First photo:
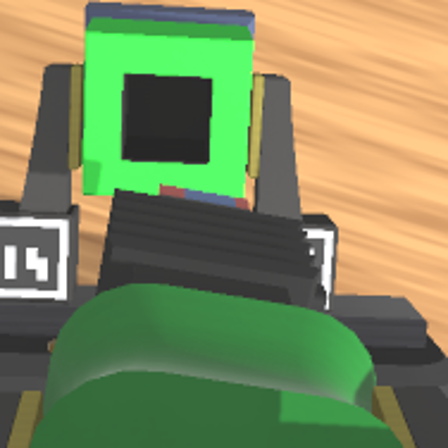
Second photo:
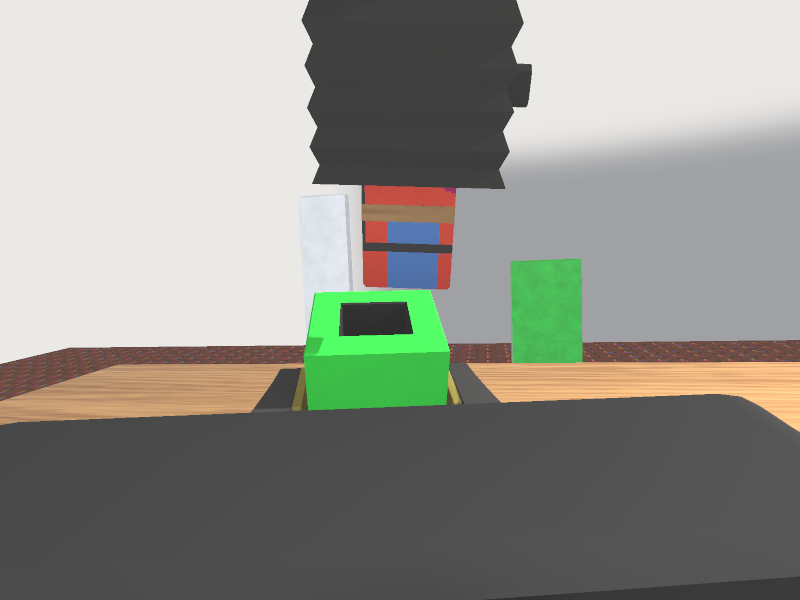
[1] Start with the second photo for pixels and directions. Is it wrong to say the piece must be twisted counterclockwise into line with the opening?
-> No
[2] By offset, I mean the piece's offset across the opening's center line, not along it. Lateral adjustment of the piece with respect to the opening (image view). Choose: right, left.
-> Left
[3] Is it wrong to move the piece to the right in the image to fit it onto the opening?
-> Yes
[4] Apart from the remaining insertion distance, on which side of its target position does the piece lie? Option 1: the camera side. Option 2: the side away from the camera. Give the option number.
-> 1
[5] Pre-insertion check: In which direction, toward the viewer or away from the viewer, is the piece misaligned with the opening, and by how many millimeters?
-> Toward the viewer, 14 mm
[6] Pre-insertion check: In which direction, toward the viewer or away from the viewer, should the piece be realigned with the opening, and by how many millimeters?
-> Away from the viewer, 14 mm
